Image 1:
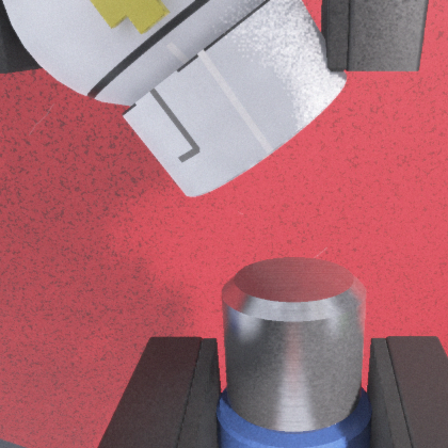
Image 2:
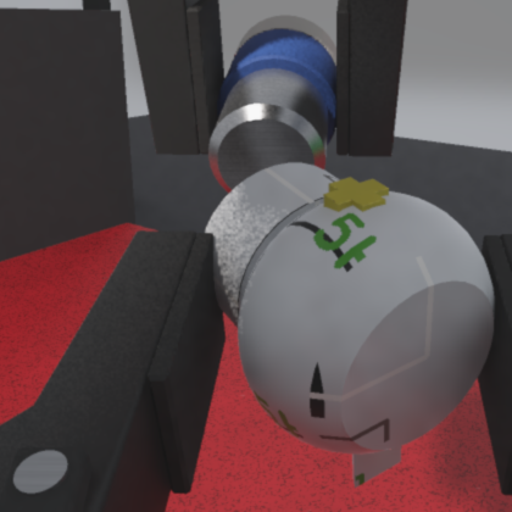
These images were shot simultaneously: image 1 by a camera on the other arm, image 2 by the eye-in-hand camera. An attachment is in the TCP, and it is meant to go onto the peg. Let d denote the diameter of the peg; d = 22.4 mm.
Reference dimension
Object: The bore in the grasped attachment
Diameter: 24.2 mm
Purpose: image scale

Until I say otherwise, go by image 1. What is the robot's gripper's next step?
Tilt the attachment's rear end 34 degrees right and 3 degrees away from the camera, pivoting on its leading end. Shift the attachment 4.1 mm right and 4.2 mm toward the camera. Then push it straight on.
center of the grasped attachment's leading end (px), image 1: [264, 136]
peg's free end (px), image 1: [293, 277]
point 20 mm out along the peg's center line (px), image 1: [293, 143]
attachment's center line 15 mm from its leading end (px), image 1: [199, 43]
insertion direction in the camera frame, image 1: [0.00, 0.91, 0.42]
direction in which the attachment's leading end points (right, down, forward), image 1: [0.57, 0.72, 0.40]
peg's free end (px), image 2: [266, 163]
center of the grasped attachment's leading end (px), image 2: [279, 242]
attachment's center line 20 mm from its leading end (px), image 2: [346, 301]
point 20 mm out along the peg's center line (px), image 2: [252, 220]
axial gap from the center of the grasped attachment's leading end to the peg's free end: 20.4 mm
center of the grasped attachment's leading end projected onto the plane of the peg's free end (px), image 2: [289, 182]
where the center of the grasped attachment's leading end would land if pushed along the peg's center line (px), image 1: [267, 268]
